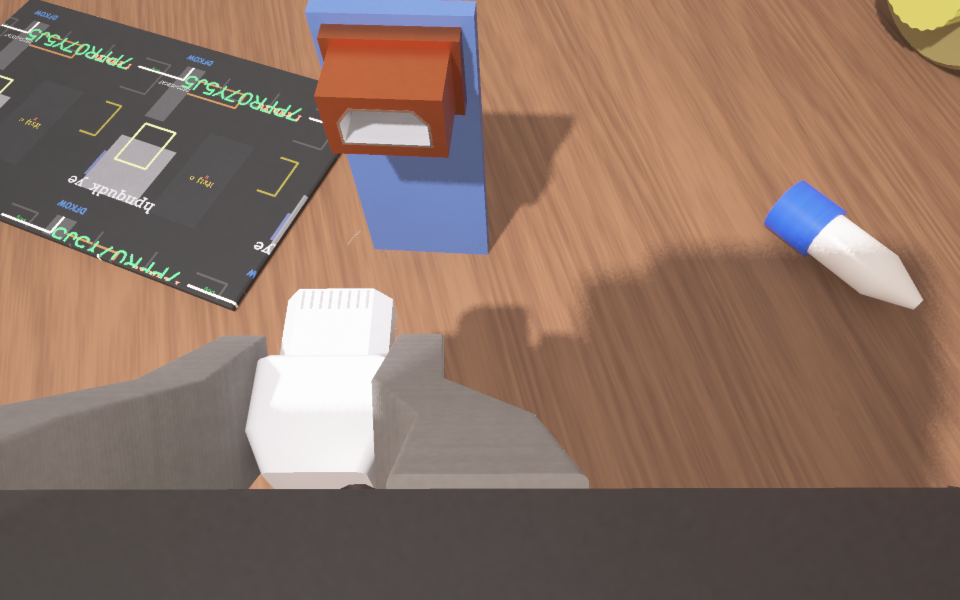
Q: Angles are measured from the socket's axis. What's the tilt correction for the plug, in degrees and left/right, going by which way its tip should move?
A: 4.5° right

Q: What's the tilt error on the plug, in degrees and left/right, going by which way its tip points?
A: 4.5° left

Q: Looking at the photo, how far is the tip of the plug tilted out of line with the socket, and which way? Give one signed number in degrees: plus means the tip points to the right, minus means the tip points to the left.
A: -4.5°

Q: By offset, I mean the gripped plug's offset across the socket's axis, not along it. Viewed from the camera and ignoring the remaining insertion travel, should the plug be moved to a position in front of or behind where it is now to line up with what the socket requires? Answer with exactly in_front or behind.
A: behind

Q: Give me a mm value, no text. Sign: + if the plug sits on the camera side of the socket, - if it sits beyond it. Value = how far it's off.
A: 4.7

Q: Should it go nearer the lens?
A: No

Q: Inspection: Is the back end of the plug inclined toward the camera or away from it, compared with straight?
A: The back end is inclined 1.6° toward the camera.

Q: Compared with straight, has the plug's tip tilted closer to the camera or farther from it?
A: Farther from the camera.

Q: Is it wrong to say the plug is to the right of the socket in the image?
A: Yes

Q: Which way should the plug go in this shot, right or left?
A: It should go right.
